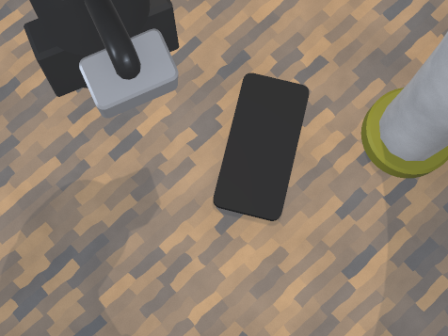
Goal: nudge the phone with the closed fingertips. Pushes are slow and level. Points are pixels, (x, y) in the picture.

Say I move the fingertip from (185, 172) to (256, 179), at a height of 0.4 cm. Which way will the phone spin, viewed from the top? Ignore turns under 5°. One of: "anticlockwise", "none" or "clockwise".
anticlockwise
